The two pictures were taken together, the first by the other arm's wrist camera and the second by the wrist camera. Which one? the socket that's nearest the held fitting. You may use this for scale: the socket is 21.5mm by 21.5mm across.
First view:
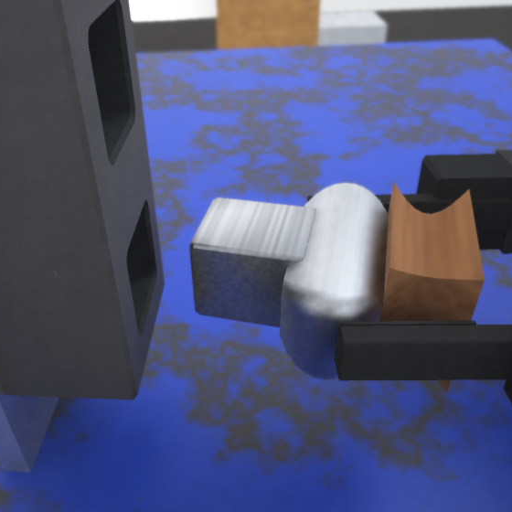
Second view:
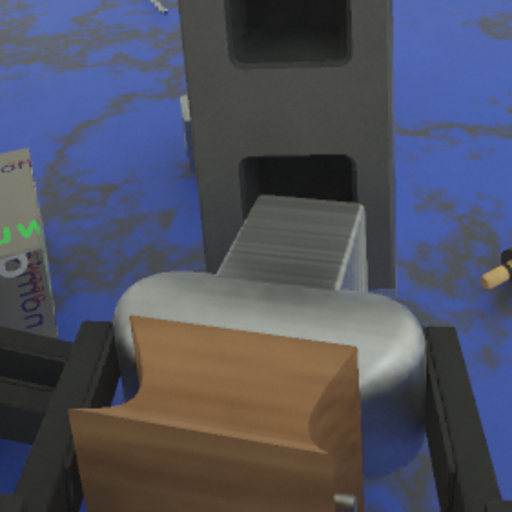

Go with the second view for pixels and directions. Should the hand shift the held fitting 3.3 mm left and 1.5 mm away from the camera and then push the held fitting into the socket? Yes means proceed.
No. Tilt the held fitting's tail end 11° right, pivoting on its tip. Then make that move, and push it straight in.
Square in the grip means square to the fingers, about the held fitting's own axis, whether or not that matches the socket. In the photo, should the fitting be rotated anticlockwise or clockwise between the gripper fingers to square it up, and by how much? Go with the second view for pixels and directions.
It should be rotated 5° clockwise between the fingers.
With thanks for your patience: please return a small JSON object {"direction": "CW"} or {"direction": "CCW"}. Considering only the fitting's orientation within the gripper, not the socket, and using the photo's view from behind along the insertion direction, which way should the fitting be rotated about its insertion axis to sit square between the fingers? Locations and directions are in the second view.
{"direction": "CW"}
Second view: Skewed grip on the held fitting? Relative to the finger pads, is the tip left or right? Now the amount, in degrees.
Right, 14°
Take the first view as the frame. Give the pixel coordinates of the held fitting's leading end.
(204,254)
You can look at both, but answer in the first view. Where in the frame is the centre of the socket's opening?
(143,267)
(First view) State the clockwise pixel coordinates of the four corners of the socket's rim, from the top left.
(146,200), (156,274), (140,335), (126,257)
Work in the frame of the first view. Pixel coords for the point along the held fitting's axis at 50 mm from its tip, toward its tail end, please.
(439,286)
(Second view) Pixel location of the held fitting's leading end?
(313,243)
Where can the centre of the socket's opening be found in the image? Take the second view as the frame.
(299,206)
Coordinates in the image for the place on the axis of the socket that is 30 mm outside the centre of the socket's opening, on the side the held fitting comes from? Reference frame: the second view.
(288,313)
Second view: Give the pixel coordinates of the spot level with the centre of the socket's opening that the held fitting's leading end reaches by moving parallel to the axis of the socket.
(316,201)
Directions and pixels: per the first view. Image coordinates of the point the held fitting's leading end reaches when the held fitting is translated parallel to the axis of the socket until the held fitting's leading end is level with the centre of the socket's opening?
(145,253)
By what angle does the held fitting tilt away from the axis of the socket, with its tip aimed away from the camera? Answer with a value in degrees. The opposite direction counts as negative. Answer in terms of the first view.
+9
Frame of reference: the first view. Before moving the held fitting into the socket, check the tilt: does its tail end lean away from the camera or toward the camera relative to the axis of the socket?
Toward
